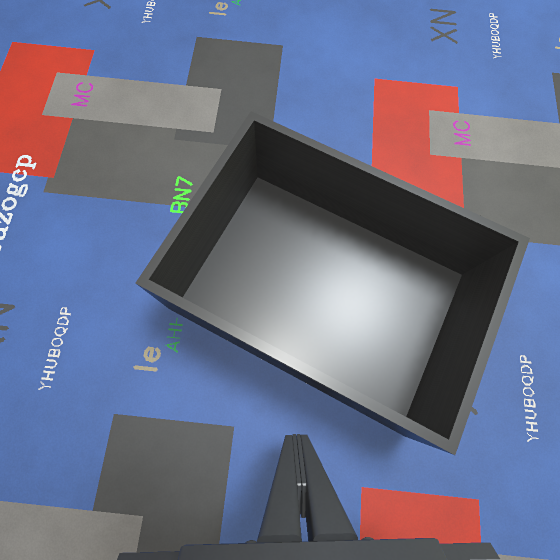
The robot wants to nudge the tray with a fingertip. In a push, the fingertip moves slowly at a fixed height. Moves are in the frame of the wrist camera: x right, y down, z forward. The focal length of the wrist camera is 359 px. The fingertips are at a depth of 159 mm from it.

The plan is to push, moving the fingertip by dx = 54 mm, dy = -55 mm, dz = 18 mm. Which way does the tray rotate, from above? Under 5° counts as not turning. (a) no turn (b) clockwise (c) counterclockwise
c
